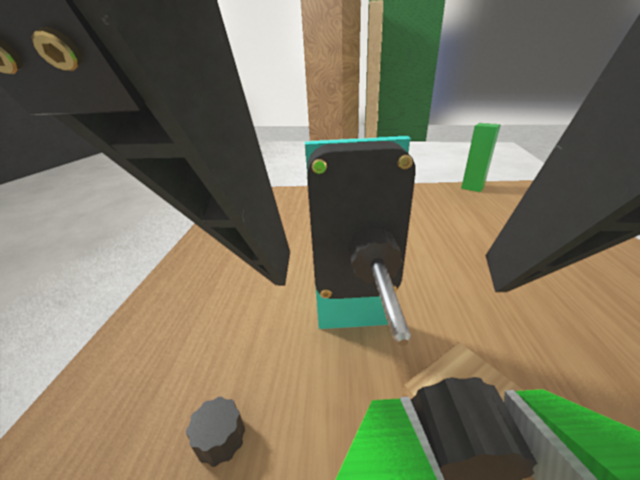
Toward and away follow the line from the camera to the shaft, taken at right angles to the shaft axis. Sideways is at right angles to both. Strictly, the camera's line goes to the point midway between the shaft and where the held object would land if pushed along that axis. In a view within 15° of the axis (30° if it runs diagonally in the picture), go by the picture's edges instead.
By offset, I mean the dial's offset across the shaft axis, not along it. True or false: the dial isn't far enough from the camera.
True

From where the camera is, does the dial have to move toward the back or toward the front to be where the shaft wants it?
back

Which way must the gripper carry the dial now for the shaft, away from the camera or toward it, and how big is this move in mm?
Away from the camera, 1 mm.

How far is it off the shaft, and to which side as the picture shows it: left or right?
6 mm to the right
